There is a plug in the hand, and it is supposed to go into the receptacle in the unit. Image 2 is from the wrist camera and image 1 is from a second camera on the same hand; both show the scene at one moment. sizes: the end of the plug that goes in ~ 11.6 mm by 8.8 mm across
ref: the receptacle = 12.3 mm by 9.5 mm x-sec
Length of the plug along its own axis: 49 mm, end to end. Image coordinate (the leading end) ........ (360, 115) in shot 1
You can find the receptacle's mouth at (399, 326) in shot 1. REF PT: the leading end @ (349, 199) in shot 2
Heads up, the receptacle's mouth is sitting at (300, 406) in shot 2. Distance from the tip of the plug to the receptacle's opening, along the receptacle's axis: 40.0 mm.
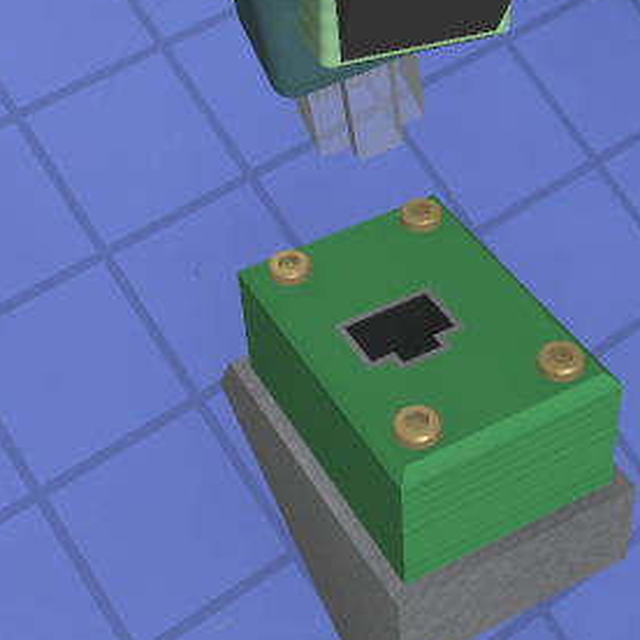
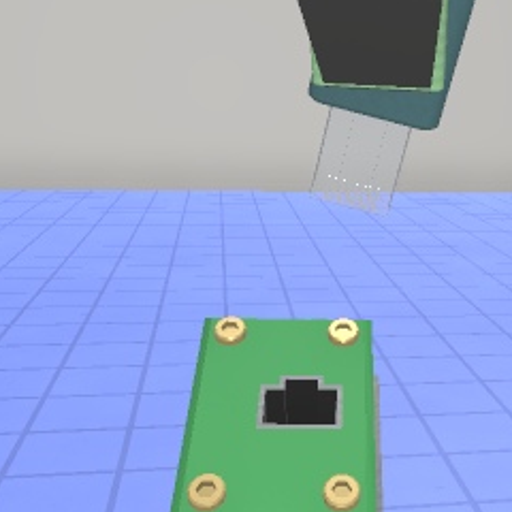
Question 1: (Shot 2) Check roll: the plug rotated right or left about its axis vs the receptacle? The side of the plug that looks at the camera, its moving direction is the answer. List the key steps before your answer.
Across its leading end, its midline runs from (311, 189) to (388, 209)
Matched to the receptacle, that would run from (311, 191) to (388, 207)
So it's rolled about 8° left
Answer: left
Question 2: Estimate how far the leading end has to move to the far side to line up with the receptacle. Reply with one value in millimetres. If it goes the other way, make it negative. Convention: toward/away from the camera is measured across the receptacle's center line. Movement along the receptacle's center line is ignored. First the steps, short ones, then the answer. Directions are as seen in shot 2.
Shot 2: leading end at (349, 199), receptacle at (300, 406)
Shot 1: leading end at (360, 115), receptacle at (399, 326)
Let g be the gap along the axis, d the offset away from shot 2's camera, and s the offset to the right in shot 2
s ≈ 7.4 mm
In shot 2 it looks 29.4 mm out along the axis: 0.61 g + 0.79 d - 0.03 s = 29.4
In shot 1 it looks 22.2 mm out along the axis: 0.72 g - 0.61 d - 0.35 s = 22.2
Solving: g = 40.0 mm, d = 6.6 mm
Answer: -6.6
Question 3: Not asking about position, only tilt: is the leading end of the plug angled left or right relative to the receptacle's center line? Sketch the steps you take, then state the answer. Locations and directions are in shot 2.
Leading end at (349, 199)
10 mm back along its center line: (366, 136)
If it were straight, that would be at (352, 143)
The difference has a component of 14.6 px right
At about 7.08 px/mm, that's 14.6 / 7.08 = 2.1 mm
Its back end leans asin(2.1 / 10) = 12° that way, so its leading end points left
Answer: left
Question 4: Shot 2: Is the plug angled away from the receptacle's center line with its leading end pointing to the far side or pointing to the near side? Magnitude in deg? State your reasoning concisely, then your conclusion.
If it were straight, the plug would be seen about 51° from end-on
It's seen about 67° from end-on
Its back end leans 67 - 51 = 16° to the far side, so its leading end points to the near side
Answer: 16° to the near side
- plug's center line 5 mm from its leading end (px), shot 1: (356, 86)
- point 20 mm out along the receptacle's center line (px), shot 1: (394, 206)
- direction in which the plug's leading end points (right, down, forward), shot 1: [0.10, 0.50, 0.86]
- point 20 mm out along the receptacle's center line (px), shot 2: (299, 325)
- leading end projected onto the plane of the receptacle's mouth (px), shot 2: (343, 376)
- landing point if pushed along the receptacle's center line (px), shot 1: (375, 380)
